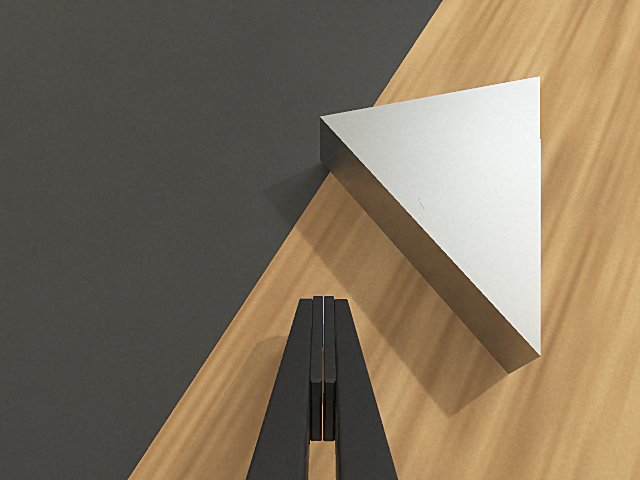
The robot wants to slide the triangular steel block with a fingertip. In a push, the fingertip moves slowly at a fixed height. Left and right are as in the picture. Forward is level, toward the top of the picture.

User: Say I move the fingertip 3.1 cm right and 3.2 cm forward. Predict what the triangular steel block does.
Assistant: It slides along with almost no turn.

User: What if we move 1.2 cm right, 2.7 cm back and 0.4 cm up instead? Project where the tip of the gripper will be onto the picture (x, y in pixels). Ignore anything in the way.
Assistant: (382, 440)
